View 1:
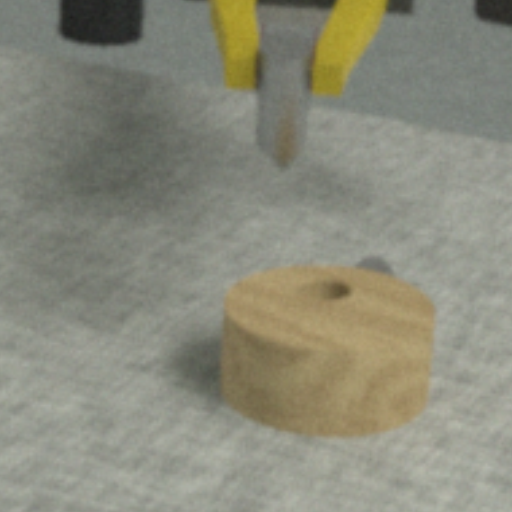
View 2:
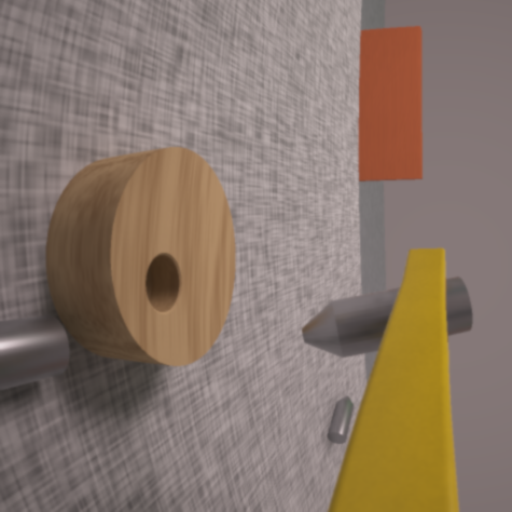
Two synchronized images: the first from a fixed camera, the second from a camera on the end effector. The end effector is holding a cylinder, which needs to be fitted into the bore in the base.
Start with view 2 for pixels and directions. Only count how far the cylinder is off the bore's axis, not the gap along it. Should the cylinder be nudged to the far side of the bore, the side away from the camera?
No

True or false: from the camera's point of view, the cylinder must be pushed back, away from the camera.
False

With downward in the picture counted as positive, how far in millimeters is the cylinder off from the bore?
+14.6 mm

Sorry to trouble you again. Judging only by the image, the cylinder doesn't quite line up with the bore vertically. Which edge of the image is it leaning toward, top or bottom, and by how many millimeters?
Bottom, 14.6 mm

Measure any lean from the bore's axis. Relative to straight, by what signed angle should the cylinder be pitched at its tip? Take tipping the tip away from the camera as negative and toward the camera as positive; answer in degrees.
-17°

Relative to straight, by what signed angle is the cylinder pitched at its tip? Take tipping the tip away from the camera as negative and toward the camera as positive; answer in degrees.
+17°

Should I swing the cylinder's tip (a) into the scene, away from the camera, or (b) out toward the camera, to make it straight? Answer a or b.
a

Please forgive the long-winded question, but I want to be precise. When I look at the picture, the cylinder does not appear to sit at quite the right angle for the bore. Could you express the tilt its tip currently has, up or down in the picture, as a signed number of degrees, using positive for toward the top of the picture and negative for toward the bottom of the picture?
-11°

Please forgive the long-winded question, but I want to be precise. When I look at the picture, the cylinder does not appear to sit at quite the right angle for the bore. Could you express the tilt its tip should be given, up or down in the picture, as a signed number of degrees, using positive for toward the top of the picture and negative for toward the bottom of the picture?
+11°
